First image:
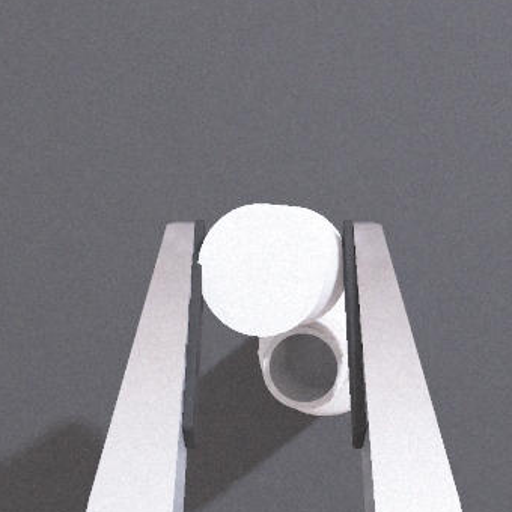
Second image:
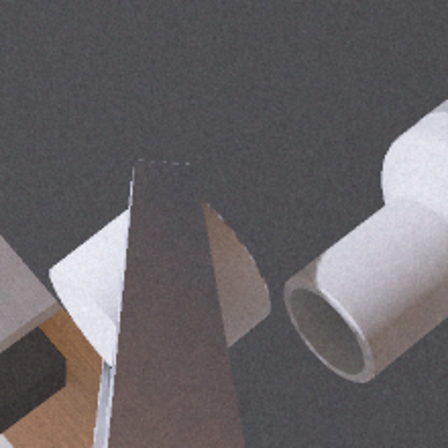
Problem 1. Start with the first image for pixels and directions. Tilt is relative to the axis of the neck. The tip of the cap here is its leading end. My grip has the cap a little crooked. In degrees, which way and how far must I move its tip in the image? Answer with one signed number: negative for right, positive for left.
5.6°

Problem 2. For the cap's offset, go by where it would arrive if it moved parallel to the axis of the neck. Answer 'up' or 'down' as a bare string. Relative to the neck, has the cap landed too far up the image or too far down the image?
up

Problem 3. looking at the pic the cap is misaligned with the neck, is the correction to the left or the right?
to the right
